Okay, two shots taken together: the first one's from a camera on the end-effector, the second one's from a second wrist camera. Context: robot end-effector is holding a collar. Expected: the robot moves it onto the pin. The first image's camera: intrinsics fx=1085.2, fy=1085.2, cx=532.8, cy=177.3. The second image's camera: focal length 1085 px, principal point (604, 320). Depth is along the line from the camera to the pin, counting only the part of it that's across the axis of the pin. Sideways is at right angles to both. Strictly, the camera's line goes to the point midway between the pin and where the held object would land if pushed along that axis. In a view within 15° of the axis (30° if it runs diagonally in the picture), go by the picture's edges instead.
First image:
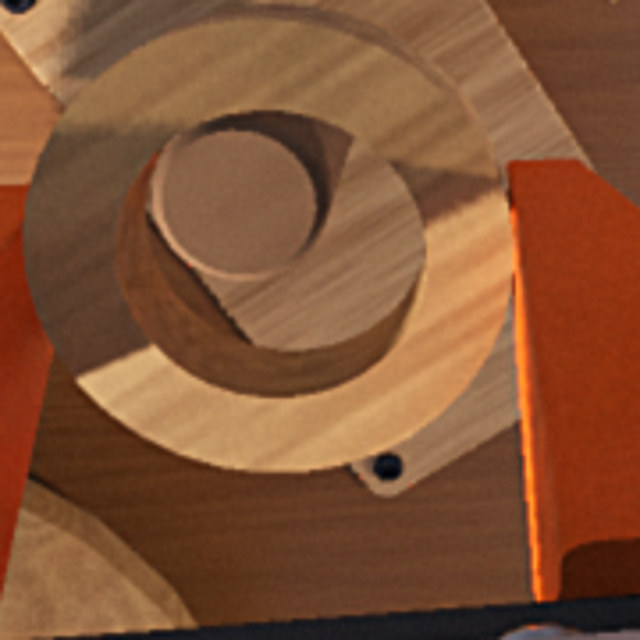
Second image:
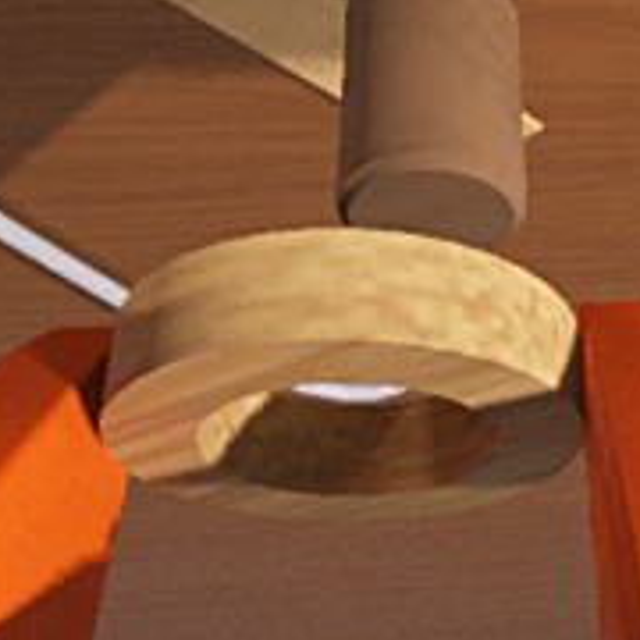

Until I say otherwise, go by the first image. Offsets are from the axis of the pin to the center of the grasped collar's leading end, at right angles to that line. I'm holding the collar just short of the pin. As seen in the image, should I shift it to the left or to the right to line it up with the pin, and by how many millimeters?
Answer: To the left, 4.6 mm

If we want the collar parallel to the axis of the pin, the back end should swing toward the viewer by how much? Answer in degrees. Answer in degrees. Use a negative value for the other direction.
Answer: 0

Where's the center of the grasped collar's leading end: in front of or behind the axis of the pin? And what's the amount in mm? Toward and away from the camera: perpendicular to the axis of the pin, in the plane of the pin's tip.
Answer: 4.7 mm in front

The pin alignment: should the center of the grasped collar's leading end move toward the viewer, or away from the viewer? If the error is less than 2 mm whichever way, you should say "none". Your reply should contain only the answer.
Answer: Away

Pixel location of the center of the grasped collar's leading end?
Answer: (289, 222)

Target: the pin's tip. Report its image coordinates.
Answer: (238, 203)

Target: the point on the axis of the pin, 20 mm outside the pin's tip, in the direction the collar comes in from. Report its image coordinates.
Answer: (190, 285)

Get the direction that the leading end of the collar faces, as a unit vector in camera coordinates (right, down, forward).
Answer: [-0.08, -0.29, 0.95]

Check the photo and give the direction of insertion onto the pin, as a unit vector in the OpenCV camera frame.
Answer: [-0.08, -0.29, 0.95]

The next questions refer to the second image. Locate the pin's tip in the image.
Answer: (432, 218)

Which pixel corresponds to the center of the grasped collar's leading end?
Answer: (357, 347)

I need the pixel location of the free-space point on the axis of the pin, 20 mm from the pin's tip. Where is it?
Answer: (432, 433)

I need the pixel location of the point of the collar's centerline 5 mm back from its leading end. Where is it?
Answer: (355, 403)

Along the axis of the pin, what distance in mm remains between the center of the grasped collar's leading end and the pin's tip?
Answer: 11.3 mm

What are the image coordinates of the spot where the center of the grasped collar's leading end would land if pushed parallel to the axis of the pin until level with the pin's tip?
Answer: (361, 232)

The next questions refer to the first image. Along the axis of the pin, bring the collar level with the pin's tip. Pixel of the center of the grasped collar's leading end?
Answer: (305, 183)

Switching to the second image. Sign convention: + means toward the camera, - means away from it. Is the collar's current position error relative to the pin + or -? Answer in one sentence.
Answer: The error is -.

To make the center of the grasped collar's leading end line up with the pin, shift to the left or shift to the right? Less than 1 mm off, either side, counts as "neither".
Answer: Right

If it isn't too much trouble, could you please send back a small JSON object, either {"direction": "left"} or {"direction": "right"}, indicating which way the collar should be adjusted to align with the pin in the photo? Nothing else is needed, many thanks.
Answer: {"direction": "right"}
